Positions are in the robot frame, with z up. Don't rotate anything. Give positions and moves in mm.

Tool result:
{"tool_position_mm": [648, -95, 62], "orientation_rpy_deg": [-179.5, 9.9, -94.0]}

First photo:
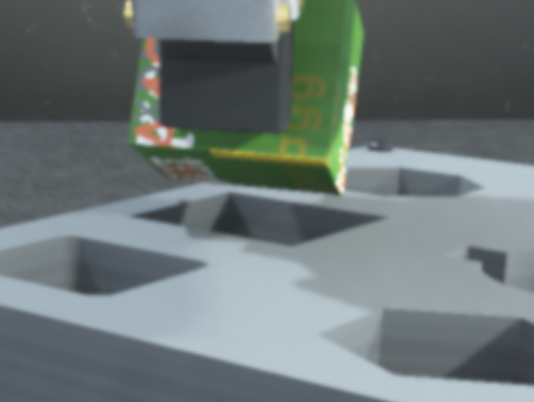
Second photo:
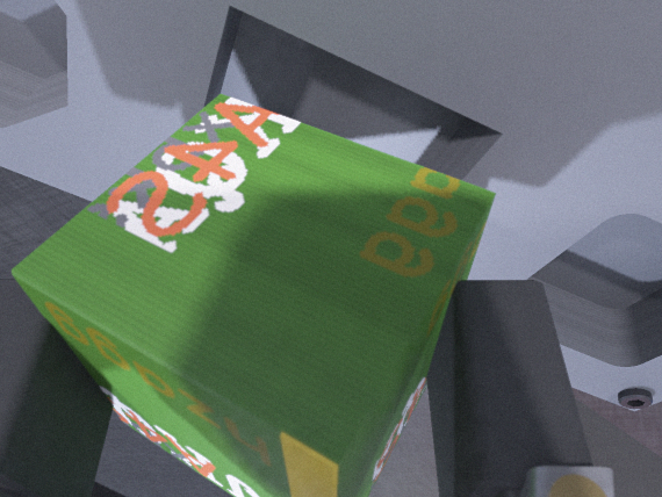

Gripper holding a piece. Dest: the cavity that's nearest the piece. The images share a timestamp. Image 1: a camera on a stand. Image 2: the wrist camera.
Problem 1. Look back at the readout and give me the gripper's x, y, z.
[648, -95, 62]

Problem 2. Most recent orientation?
[-179.5, 9.9, -94.0]
